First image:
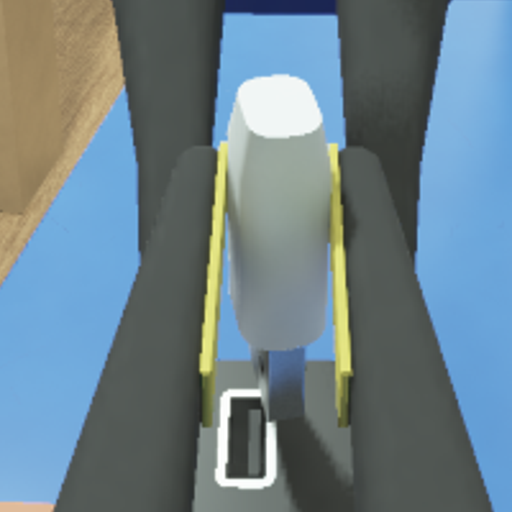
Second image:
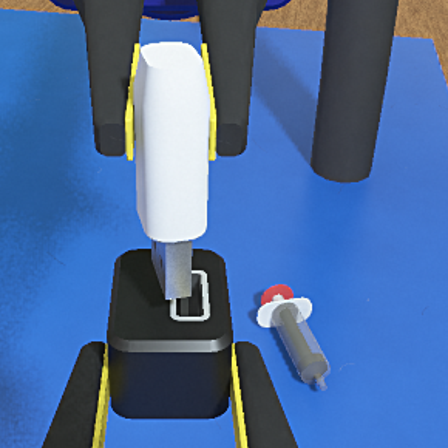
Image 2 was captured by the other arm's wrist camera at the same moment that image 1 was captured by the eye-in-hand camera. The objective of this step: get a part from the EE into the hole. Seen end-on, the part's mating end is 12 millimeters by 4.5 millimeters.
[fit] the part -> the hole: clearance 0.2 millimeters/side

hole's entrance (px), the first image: (247,436)
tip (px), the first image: (275,381)
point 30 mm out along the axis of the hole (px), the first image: (246,244)
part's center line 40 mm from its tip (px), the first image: (278,109)
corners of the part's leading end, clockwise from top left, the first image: (248,348), (283,342), (304,417), (267,424)
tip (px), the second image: (170,277)
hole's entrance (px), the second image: (189,294)
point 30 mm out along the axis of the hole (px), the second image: (191,147)
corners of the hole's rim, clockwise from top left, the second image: (175,273), (201,273), (204,316), (176,316)
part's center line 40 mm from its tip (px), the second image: (170,58)
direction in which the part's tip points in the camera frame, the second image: [0.00, 0.87, 0.50]
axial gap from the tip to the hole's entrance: 6 mm
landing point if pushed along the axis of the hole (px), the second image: (170,304)
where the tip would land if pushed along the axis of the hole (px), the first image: (275,417)

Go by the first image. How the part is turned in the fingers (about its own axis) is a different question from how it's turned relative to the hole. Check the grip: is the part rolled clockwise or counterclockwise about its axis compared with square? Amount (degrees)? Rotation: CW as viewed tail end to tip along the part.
counterclockwise, 12°

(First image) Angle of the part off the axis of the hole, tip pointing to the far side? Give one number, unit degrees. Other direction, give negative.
0

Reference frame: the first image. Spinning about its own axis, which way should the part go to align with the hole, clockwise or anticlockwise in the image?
It should go clockwise.

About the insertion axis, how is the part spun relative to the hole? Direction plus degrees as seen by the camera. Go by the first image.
CCW 12°

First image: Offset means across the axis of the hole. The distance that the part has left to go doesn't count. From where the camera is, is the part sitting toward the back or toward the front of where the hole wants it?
back

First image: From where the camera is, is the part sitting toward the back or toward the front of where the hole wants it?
back

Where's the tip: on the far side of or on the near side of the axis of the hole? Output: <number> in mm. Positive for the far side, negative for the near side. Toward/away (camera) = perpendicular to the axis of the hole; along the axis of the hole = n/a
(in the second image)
-3
